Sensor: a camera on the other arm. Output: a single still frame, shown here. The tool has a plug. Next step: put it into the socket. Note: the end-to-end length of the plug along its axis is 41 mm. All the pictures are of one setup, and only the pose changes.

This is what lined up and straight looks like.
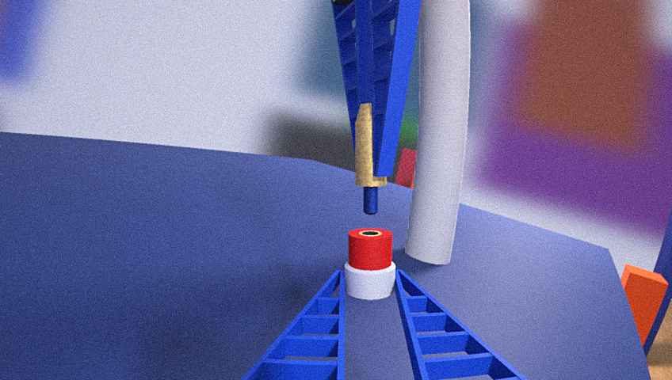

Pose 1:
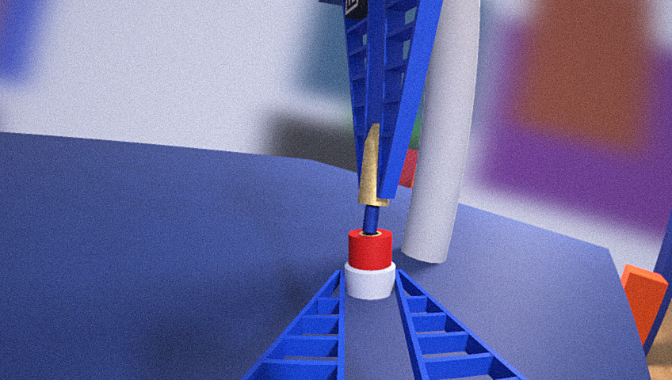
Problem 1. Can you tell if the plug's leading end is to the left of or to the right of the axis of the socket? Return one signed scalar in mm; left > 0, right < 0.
+0.5
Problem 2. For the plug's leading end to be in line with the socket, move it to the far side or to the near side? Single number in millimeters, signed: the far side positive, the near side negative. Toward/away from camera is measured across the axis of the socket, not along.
+2.6
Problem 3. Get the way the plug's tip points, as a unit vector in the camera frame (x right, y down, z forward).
[-0.12, 0.99, 0.00]

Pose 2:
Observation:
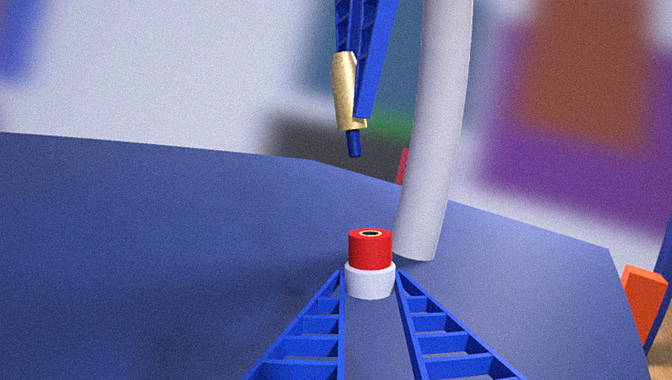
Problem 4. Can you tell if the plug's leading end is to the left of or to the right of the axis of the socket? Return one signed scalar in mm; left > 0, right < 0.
+5.8
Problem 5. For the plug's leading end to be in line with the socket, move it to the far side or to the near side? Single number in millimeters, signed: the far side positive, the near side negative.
-7.5
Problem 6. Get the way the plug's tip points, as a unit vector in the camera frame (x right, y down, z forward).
[0.12, 0.98, 0.17]

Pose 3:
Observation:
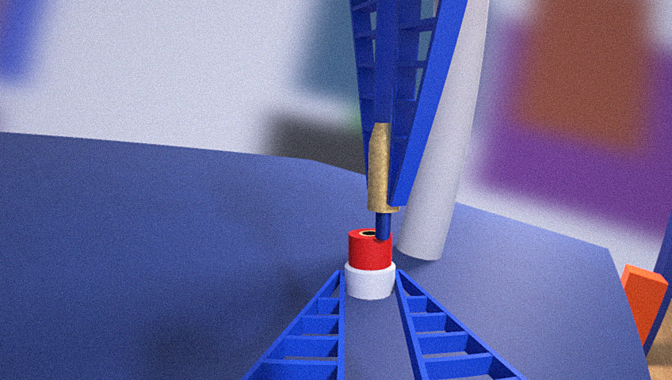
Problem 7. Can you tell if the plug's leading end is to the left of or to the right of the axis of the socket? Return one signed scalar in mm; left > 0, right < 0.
-4.5
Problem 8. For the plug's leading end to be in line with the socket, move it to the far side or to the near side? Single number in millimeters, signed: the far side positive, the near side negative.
+8.9
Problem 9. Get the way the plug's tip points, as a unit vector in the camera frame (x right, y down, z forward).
[-0.01, 0.98, 0.17]

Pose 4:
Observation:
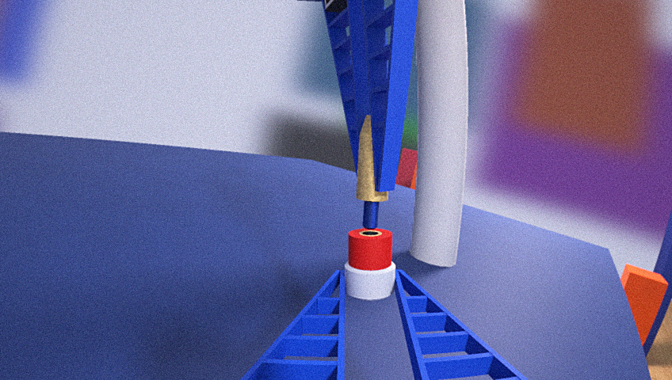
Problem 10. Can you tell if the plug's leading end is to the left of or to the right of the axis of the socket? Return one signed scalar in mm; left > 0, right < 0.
+0.3
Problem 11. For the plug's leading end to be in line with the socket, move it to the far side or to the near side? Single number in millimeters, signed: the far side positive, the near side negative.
+4.7
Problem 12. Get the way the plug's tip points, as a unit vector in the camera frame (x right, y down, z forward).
[-0.05, 0.99, 0.12]

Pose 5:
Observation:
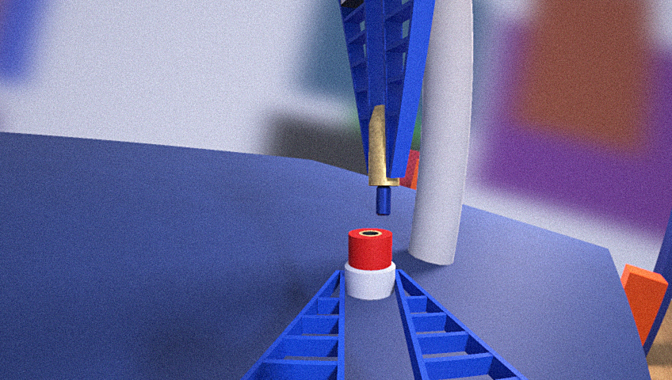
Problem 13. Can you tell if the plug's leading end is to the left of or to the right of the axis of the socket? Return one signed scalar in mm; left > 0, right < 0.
-4.7
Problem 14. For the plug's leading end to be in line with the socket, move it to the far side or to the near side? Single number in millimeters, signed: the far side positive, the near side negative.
+2.1
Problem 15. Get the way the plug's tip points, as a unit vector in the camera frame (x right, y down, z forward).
[-0.02, 1.00, -0.03]

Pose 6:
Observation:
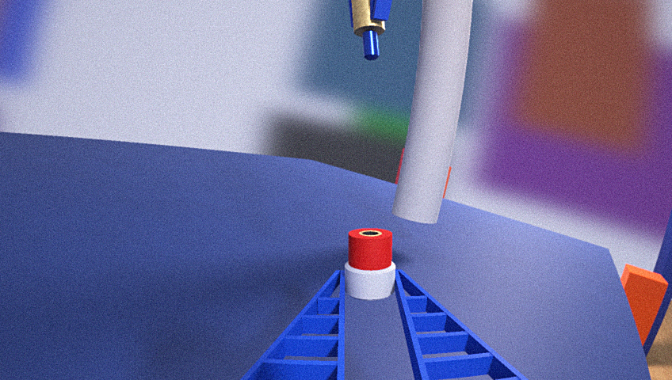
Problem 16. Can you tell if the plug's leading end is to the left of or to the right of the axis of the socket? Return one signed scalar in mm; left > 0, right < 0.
-0.5
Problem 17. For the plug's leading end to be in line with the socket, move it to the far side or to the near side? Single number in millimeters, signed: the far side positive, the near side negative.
+1.8
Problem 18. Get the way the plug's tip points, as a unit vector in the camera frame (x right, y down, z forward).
[0.06, 1.00, 0.01]

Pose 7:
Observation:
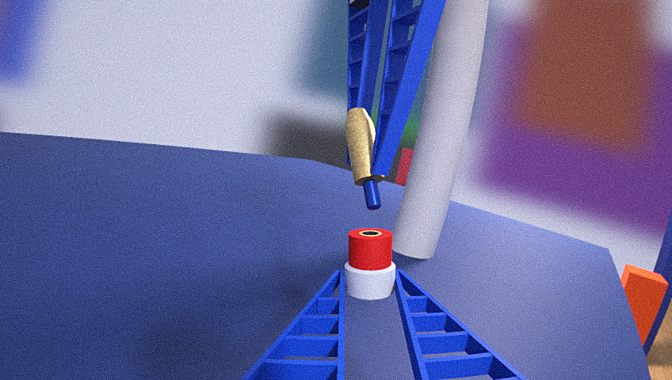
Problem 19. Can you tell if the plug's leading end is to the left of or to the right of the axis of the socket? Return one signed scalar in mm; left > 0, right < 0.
-1.5
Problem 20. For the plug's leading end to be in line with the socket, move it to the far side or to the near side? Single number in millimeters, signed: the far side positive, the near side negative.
+2.2
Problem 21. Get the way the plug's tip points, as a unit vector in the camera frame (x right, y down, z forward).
[0.15, 0.94, -0.30]
